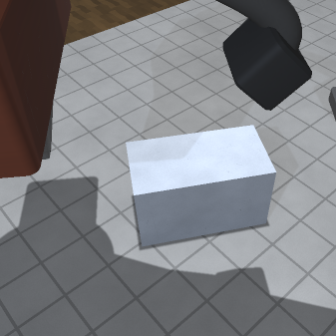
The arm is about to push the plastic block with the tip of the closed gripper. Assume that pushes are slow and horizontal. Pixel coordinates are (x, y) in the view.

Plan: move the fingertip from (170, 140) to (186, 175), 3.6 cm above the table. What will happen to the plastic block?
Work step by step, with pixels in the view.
In the view, it goes mostly down.
The center of mass is at (198, 184). Projected to the push's height, it's at (198, 177).
The push's line passes left of the center of mass.
Pushing down, left of the center of mass, turns it counterclockwise.
Answer: It slides, and turns counterclockwise by about 10° (seen from above).
